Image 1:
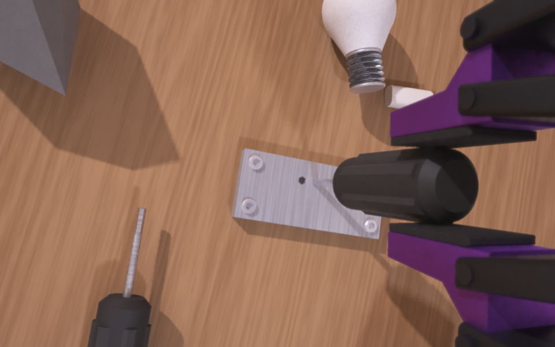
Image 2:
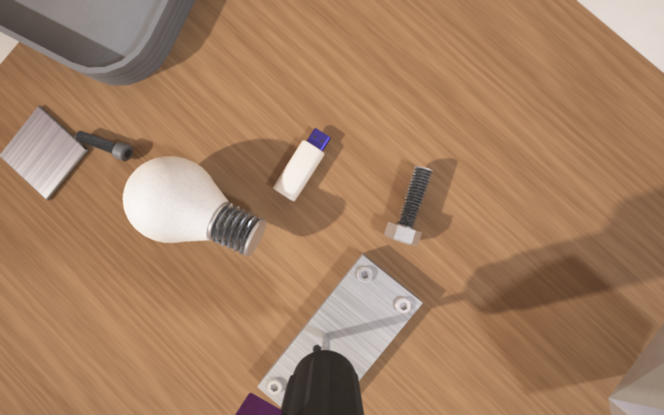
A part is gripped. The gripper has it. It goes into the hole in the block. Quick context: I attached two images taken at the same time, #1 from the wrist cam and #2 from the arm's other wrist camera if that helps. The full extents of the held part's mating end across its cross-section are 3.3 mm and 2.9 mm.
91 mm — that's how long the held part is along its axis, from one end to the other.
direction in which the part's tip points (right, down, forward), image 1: [-0.32, 0.01, 0.95]
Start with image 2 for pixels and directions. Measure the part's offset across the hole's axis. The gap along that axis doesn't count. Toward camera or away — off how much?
6.1 mm toward the camera.
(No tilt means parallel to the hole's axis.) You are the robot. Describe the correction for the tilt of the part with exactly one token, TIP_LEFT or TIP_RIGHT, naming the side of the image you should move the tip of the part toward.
TIP_RIGHT
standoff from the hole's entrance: 0.3 mm
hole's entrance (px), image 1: (302, 180)
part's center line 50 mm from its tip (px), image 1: (373, 183)
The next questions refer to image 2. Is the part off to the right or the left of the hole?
It's off to the right.
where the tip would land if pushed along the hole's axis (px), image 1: (315, 182)
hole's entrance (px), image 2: (317, 349)
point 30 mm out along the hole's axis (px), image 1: (328, 174)
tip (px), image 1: (315, 182)
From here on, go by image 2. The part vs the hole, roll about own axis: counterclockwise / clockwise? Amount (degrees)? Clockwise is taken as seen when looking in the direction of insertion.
Hard to tell from this view: probably between 12° clockwise and 18° counterclockwise. A closer look or another angle would help.
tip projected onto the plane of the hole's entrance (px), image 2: (326, 336)
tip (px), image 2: (326, 337)
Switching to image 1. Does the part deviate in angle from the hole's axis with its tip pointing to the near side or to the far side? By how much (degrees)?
near side, 1°
